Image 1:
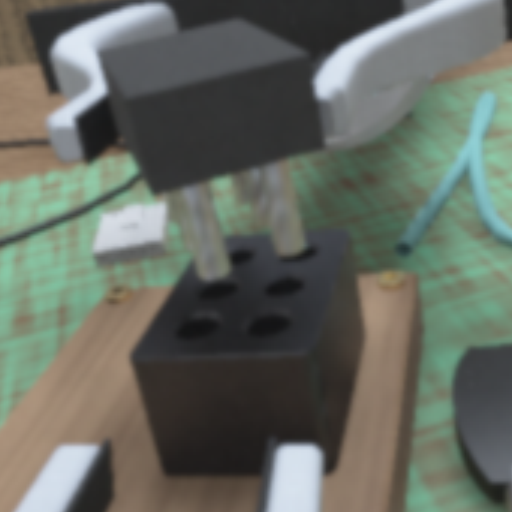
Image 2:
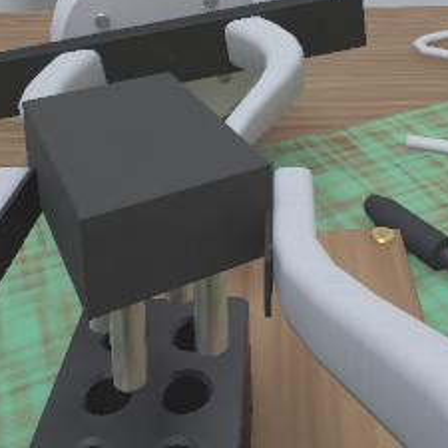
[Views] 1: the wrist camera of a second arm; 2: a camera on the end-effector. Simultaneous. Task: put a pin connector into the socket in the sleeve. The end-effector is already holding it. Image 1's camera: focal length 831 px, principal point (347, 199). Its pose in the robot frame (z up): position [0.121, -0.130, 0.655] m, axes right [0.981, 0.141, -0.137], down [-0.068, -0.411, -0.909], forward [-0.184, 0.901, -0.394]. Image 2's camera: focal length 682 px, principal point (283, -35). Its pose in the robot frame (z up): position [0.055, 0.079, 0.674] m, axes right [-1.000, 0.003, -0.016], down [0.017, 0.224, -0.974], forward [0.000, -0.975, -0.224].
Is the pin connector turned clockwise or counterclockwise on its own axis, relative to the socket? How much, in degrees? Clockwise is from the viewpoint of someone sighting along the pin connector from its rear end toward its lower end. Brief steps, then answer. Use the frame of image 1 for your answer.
Across its lower end, its midline runs from (188, 245) to (277, 218)
Matched to the socket, that would run from (189, 235) to (278, 228)
So it's rolled about 30° counterclockwise
Final answer: Counterclockwise, 30 deg
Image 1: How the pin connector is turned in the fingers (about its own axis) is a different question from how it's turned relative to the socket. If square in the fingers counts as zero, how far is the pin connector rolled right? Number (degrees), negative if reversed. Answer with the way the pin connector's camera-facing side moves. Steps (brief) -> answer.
Across its lower end, its midline runs from (188, 245) to (277, 218)
Square in the fingers, that would run from (189, 235) to (278, 228)
So it's rolled about 30° right
Final answer: 30
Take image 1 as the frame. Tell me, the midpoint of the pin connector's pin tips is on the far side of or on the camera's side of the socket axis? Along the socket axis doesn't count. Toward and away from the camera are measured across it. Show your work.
Image 1: lower end at (233, 231), socket at (250, 285)
Image 2: lower end at (144, 307), socket at (146, 391)
Let g be the gap along the axis, d the offset away from image 1's camera, and s the offset to the right in image 1
s ≈ -1.0 mm
In image 1 it looks 9.2 mm out along the axis: 0.88 g + 0.47 d = 9.2
In image 2 it looks 11.1 mm out along the axis: 0.72 g - 0.69 d - 0.07 s = 11.1
Solving: g = 12.2 mm, d = -3.3 mm
Final answer: Camera's side
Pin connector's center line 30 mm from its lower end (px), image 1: (191, 52)
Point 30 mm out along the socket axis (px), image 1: (216, 122)
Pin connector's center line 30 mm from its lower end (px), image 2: (134, 129)
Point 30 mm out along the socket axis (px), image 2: (133, 218)
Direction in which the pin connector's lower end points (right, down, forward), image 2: [0.00, 0.97, 0.22]
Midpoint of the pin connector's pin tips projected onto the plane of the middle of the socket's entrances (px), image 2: (149, 373)
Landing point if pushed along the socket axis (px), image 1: (247, 296)
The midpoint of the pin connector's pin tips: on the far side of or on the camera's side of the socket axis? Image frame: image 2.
Far side
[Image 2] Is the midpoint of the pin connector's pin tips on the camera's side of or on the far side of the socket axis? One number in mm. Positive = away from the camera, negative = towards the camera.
3.4
